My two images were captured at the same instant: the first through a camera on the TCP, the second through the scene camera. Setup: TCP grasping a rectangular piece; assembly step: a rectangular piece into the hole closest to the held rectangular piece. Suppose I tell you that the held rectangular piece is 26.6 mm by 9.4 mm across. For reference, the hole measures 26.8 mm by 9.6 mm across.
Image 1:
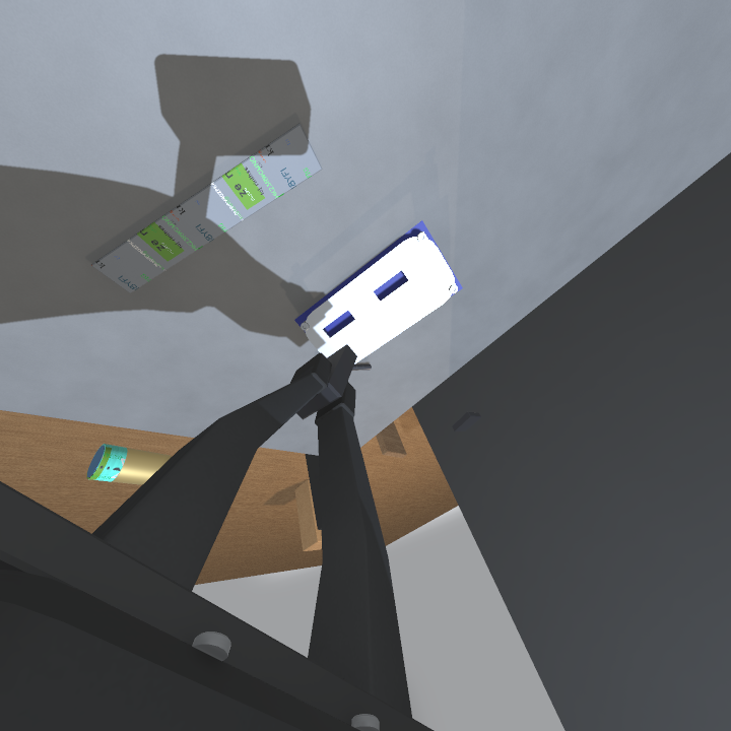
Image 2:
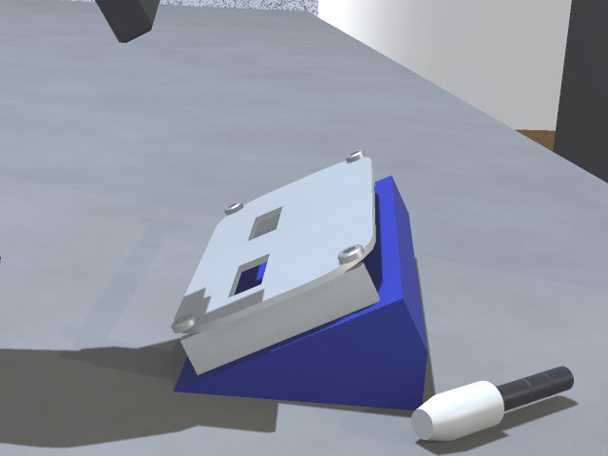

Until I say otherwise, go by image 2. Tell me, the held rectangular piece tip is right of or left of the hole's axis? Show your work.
Tip at [142, 24], hole at [249, 274]
Gap along the axis ≈ 71.4 mm
Pushed straight in, it lands at [259, 267]
Its miss has a component of 12.5 px right
Scale that way ≈ 3.71 px/mm
Offset = 12.5 / 3.71 = 3.4 mm
Final answer: right

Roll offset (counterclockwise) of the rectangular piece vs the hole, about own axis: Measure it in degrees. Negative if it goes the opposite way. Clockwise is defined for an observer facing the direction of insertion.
2

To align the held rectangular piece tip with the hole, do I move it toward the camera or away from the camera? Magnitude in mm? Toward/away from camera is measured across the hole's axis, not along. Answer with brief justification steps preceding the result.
Image 2: tip at [142, 24], hole at [249, 274]
Image 1: tip at [335, 360], hole at [338, 324]
Let g be the gap along the axis, d the offset away from image 2's camera, and s the offset to the right in image 2
s ≈ 3.4 mm
In image 2 it looks 69.8 mm out along the axis: 0.97 g + 0.25 d = 69.8
In image 1 it looks 21.1 mm out along the axis: 0.3 g - 0.87 d + 0.39 s = 21.1
Solving: g = 71.5 mm, d = 1.9 mm
Final answer: toward, 1.9 mm

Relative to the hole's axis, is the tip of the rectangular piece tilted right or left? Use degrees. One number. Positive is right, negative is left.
4

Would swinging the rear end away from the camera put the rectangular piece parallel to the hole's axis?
yes

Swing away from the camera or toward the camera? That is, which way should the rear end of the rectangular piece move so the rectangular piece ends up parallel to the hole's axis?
away
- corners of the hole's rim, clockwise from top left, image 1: [322, 329], [348, 309], [355, 319], [329, 338]
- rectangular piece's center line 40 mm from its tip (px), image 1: [316, 399]
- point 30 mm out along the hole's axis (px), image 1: [335, 336]
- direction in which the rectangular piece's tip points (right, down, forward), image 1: [0.15, -0.49, 0.86]
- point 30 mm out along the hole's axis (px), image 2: [201, 175]
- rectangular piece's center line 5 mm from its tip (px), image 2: [132, 7]
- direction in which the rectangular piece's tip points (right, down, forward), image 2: [0.44, 0.81, 0.39]
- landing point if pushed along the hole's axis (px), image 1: [343, 325]

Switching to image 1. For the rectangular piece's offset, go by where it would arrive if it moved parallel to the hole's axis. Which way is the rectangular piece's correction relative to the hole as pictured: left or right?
Left

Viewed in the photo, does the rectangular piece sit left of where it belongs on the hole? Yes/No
No
